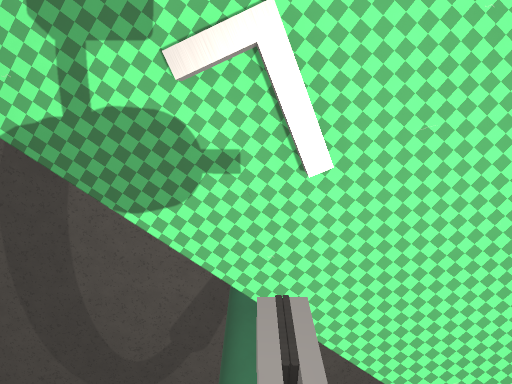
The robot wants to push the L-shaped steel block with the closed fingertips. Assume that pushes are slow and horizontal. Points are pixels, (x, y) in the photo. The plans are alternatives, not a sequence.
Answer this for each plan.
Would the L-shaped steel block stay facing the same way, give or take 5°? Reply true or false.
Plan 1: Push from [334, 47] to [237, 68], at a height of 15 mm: false
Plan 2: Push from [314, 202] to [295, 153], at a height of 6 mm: true
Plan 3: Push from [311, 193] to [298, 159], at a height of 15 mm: true
